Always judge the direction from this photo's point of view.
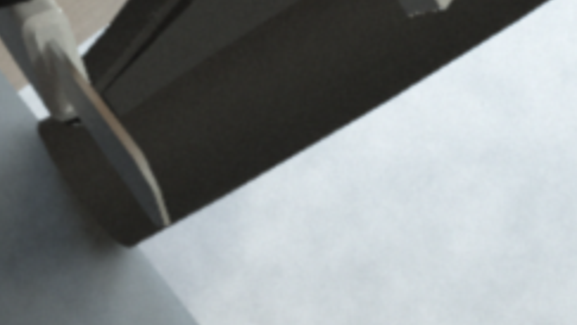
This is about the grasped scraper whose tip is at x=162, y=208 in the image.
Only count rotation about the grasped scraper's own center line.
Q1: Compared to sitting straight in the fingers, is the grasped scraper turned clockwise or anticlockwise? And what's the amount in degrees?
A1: 15° clockwise
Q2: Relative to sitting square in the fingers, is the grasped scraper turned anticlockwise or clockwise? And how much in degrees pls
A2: 15° clockwise
